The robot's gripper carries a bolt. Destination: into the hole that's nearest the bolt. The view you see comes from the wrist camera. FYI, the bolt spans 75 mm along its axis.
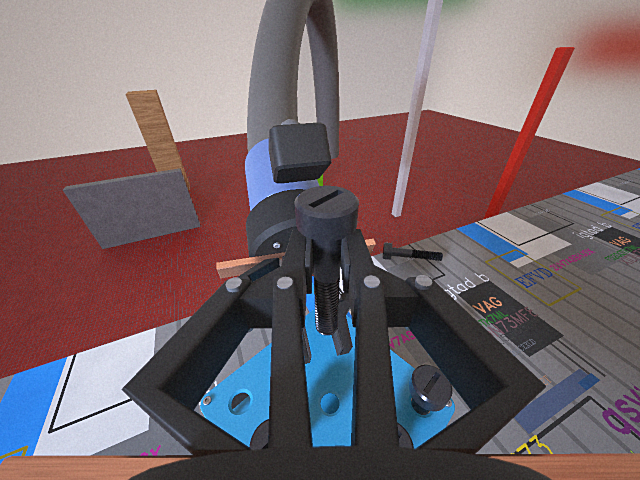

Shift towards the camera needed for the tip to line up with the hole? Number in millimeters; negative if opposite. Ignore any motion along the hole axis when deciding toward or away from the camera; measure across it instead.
9
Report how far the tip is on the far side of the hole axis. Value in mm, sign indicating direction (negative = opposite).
9
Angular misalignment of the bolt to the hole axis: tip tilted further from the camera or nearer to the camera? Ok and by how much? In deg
0.0°
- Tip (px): [326, 326]
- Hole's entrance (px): [330, 402]
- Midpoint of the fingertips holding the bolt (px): [326, 244]
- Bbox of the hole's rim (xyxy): [320, 392, 339, 413]
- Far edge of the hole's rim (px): [330, 392]
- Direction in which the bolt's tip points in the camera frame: [0.02, 0.80, 0.60]
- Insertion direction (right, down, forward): [0.02, 0.80, 0.60]
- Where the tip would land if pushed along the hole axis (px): [326, 388]
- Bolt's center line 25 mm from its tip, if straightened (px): [326, 294]
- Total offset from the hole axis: 9 mm
